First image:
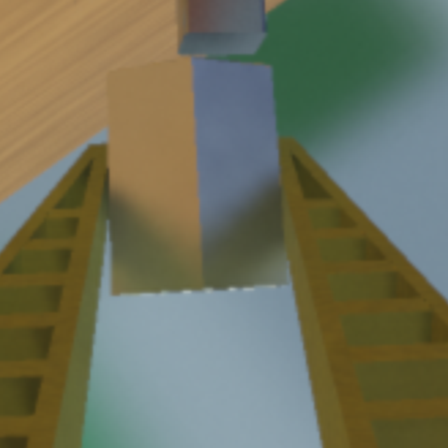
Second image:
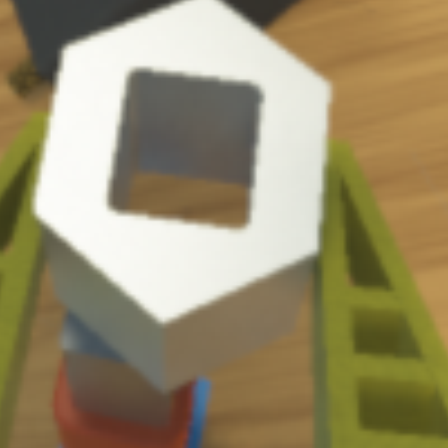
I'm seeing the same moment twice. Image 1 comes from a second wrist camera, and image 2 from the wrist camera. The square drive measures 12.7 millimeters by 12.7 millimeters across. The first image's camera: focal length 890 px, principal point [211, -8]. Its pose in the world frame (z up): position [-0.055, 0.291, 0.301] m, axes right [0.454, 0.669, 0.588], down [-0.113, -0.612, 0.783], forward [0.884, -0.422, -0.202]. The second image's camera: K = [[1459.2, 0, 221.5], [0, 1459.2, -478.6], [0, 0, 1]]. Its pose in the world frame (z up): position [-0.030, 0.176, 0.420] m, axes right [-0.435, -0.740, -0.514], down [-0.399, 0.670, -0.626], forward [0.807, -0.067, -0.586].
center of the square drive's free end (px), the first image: [220, 44]
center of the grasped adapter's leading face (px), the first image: [187, 79]
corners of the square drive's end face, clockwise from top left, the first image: [184, 32], [267, 32], [254, 54], [177, 55]
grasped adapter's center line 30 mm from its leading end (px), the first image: [197, 273]
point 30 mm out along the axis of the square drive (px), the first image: [229, 241]
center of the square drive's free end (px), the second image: [129, 295]
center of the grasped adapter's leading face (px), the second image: [183, 241]
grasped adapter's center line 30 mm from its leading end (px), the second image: [186, 154]
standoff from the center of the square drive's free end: 4.3 mm
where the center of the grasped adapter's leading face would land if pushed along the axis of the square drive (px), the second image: [182, 251]
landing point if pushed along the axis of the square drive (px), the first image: [187, 53]
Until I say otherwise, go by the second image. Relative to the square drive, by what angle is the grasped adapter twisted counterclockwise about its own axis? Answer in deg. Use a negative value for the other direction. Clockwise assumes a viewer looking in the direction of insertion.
3
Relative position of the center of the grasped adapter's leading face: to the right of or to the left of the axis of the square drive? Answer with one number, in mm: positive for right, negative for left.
5.7
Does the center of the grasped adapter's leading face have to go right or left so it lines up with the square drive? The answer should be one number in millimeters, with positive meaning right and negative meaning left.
-5.7
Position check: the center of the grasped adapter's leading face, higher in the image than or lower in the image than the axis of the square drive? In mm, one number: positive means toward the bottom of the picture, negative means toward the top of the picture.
-4.4
